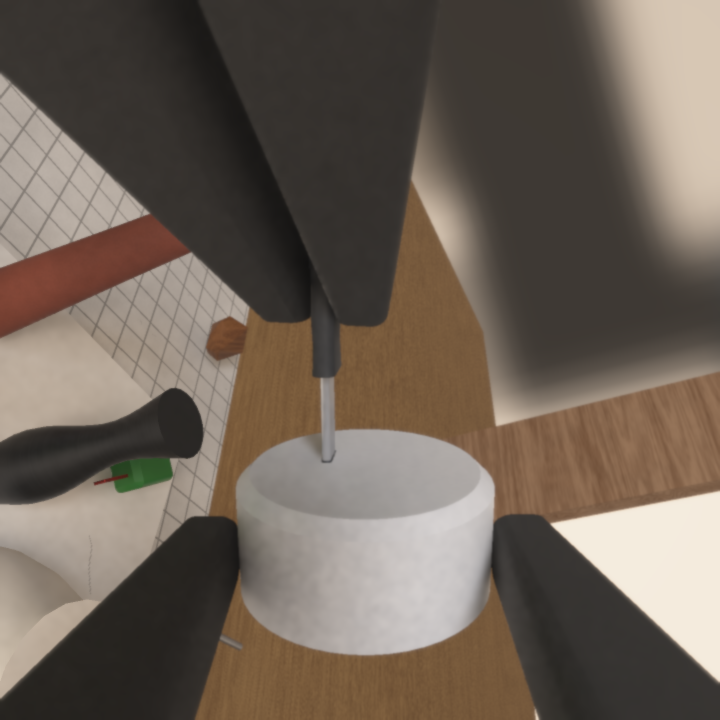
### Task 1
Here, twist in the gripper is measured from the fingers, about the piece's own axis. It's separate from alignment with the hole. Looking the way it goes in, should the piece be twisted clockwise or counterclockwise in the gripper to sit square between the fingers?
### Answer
It should be twisted clockwise in the gripper.
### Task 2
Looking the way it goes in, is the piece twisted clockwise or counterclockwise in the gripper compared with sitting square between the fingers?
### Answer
It's twisted counterclockwise in the gripper.
